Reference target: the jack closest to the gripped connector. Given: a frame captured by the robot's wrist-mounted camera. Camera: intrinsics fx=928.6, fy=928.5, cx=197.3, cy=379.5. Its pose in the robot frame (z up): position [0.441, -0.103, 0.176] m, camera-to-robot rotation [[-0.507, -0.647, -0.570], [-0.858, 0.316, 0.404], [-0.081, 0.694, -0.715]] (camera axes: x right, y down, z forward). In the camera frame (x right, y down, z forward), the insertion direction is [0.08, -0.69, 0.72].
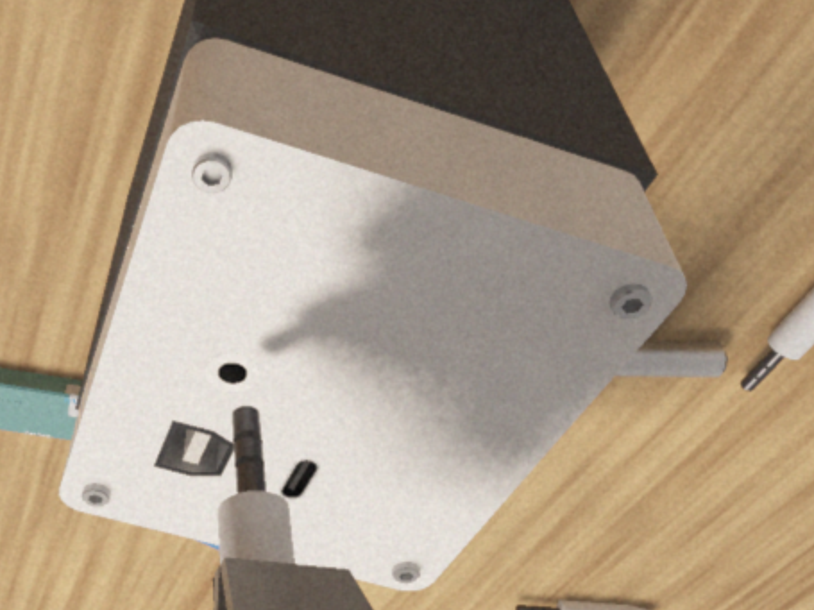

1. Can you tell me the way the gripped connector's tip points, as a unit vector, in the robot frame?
[0.17, 0.03, -0.99]
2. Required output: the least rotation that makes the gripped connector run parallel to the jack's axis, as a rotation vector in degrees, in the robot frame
[-2, 10, 0]
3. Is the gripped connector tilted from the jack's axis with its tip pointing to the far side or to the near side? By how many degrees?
7° to the near side
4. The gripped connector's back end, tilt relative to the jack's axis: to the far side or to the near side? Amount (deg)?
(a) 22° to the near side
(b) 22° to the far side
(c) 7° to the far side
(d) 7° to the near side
c
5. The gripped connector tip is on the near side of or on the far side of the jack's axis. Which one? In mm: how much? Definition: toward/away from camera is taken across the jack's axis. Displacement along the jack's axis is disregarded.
1.6 mm to the near side
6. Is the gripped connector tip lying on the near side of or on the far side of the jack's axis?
Near side
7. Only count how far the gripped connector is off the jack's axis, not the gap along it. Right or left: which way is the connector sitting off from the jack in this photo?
right
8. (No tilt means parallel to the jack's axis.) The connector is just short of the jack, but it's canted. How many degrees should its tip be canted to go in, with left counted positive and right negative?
-7°
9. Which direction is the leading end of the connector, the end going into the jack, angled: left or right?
left
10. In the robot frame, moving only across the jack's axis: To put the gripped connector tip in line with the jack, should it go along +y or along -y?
+y
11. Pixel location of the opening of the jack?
[232, 373]
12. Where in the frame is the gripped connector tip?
[245, 410]
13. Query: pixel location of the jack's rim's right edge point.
[247, 374]
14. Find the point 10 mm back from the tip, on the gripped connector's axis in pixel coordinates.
[250, 479]
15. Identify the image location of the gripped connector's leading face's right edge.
[255, 410]
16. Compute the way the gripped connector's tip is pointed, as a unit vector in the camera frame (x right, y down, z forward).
[-0.03, -0.78, 0.62]
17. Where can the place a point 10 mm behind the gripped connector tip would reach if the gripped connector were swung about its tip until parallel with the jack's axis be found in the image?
[241, 473]
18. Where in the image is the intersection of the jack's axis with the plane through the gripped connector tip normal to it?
[228, 418]
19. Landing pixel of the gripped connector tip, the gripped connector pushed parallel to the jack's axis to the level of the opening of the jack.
[248, 365]
